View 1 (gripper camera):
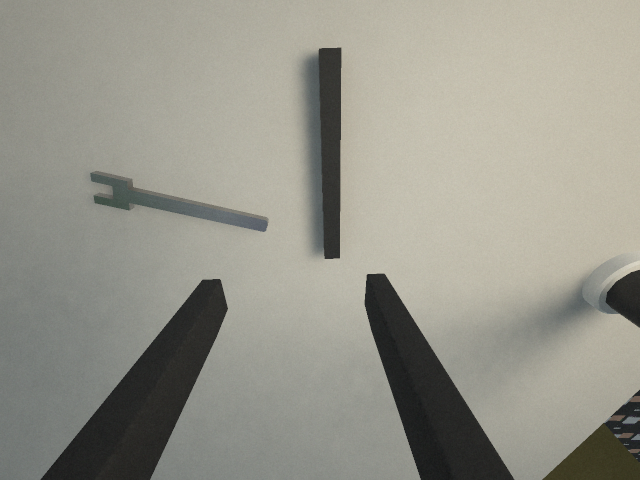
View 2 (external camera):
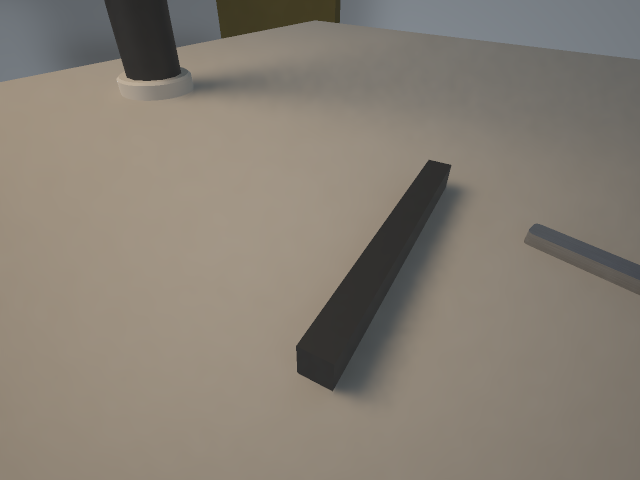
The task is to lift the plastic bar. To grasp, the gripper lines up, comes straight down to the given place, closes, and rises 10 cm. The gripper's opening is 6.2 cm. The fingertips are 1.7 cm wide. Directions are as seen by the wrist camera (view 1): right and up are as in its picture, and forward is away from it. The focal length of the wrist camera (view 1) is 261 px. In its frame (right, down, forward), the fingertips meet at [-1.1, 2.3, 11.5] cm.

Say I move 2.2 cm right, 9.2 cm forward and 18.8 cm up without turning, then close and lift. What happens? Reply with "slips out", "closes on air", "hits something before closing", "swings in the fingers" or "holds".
closes on air
